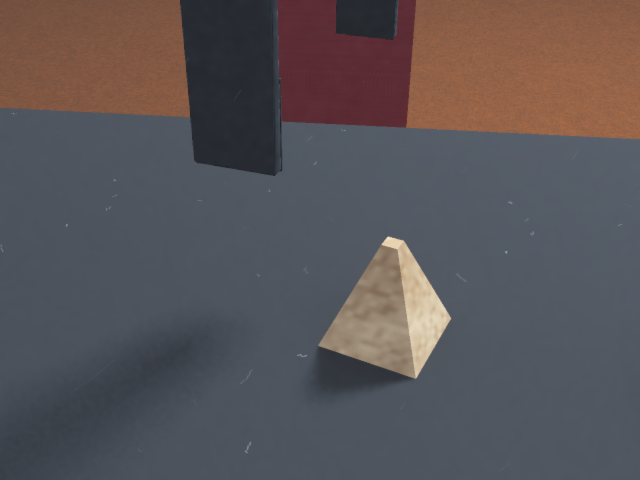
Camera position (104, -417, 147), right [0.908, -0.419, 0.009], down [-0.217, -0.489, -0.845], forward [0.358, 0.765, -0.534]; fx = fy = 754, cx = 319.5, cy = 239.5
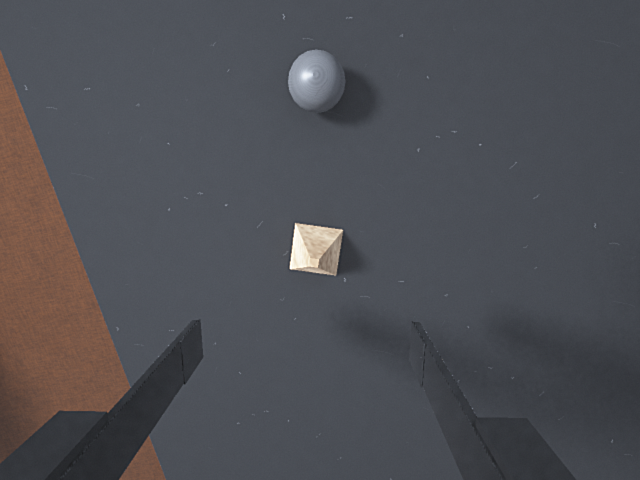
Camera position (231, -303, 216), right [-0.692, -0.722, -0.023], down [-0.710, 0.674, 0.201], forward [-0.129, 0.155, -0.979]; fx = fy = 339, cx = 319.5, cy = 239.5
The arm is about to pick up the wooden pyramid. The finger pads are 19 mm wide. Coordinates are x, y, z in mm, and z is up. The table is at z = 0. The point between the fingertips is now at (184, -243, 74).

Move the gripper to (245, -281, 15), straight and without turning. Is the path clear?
Yes.

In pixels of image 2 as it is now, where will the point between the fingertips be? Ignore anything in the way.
(285, 179)

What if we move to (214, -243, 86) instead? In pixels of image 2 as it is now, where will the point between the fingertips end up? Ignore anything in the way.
(251, 303)

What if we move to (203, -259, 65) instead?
(302, 281)
